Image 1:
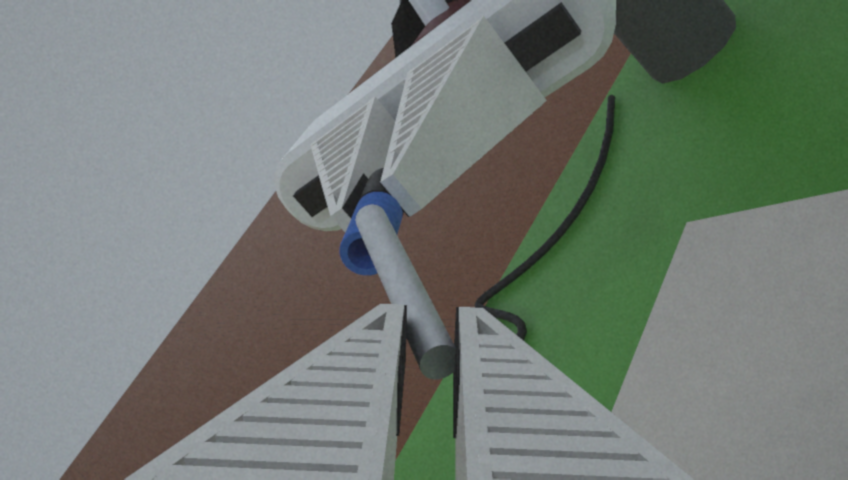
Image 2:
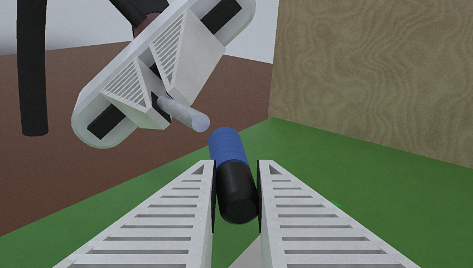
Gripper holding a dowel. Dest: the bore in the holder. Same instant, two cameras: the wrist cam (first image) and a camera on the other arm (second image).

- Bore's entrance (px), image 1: (364, 253)
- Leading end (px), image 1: (370, 218)
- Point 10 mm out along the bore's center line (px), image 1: (358, 270)
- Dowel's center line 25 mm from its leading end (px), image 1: (392, 263)
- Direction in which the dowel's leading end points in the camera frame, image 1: [-0.26, -0.45, 0.85]
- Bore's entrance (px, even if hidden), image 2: (224, 141)
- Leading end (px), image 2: (200, 122)
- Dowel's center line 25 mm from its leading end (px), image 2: (184, 113)
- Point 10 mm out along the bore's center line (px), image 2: (222, 131)
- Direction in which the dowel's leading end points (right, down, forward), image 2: [0.39, 0.19, -0.90]
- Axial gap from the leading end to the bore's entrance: 3 mm
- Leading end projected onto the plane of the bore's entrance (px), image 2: (201, 126)
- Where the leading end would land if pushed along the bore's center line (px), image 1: (372, 213)
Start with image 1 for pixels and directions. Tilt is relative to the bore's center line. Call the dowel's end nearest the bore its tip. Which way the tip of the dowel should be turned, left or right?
It should be turned to the right.
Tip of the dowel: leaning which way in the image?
Left
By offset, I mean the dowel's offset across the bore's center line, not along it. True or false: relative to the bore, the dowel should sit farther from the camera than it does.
True
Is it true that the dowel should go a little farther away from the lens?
Yes
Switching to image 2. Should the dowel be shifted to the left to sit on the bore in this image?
No
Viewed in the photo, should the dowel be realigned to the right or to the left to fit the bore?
Right
